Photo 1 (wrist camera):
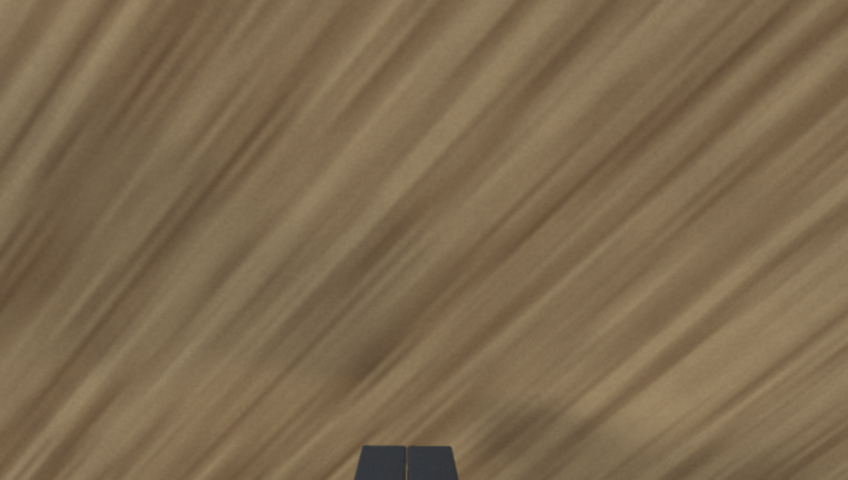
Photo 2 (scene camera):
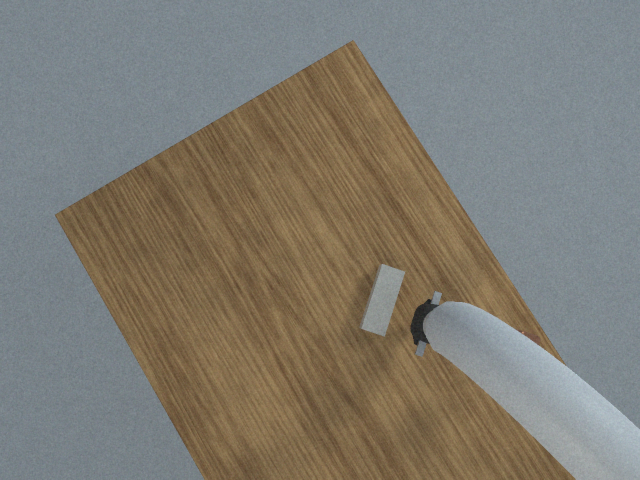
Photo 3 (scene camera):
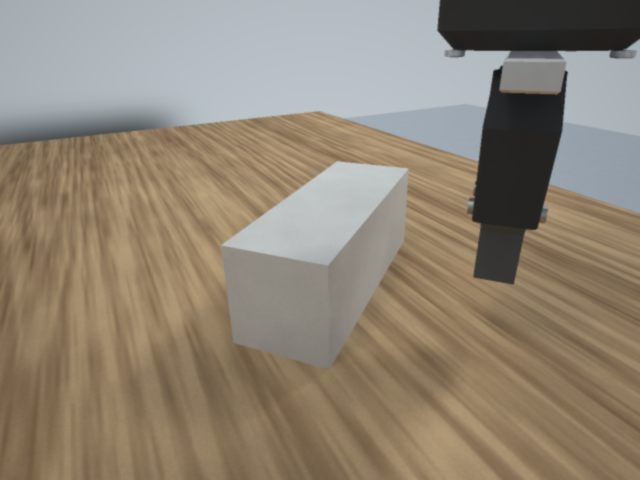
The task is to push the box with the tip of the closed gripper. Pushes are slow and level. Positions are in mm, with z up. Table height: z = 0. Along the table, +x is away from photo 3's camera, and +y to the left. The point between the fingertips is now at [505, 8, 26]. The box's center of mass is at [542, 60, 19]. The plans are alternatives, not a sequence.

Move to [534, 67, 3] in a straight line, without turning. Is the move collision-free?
No

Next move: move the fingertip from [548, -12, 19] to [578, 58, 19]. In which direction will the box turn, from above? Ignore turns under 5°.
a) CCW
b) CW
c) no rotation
a

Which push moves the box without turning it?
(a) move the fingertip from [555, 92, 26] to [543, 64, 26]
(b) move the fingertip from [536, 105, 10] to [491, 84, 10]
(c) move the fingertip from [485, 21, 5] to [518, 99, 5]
(a)

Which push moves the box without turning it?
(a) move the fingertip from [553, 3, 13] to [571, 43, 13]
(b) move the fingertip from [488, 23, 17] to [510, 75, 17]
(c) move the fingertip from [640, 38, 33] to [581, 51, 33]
(c)

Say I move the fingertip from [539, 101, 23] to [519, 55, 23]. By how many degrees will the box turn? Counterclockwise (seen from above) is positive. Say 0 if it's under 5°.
32

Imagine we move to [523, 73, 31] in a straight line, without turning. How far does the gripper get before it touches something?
About 38 mm
